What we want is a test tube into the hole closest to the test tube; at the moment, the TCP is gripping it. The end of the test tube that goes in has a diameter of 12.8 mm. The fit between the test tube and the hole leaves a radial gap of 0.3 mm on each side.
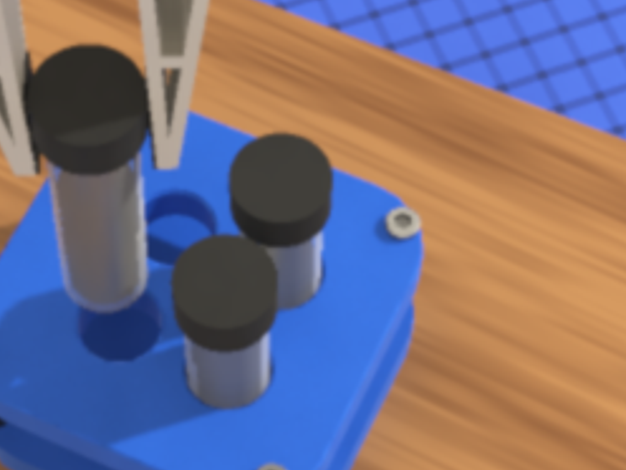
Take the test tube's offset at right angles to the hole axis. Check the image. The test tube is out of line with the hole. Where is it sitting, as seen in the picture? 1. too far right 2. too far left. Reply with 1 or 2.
2
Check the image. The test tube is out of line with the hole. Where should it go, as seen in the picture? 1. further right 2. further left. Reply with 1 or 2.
1
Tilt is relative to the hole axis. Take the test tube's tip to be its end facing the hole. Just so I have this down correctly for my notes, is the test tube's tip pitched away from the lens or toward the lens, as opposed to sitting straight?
Away
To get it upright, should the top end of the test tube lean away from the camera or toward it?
away
